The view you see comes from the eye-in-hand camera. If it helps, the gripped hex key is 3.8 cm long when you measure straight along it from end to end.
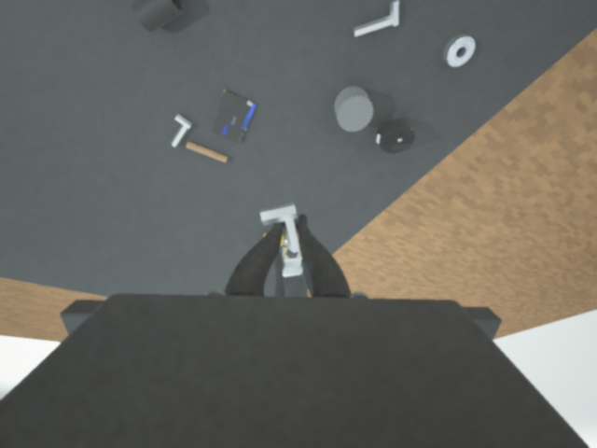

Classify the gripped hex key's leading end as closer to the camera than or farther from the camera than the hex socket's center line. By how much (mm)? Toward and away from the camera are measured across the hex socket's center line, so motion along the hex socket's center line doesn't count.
0.7 mm farther
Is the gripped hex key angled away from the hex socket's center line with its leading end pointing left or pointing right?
Right
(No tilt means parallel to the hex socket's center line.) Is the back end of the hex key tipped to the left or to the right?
left
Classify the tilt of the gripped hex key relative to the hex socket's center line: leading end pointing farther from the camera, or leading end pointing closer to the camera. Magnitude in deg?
3° closer
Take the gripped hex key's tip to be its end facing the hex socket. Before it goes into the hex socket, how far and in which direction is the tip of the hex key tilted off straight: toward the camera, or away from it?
3° toward the camera
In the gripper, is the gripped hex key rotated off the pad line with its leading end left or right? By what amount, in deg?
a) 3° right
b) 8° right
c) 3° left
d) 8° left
b
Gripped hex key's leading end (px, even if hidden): (295, 247)
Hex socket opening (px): (292, 253)
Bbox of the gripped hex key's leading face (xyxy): [290, 243, 300, 252]
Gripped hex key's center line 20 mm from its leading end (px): (291, 228)
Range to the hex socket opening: 14.9 cm
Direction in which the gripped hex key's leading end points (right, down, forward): [0.09, 0.54, 0.84]
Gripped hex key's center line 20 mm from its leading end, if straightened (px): (296, 230)
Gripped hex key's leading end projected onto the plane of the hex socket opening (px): (295, 252)
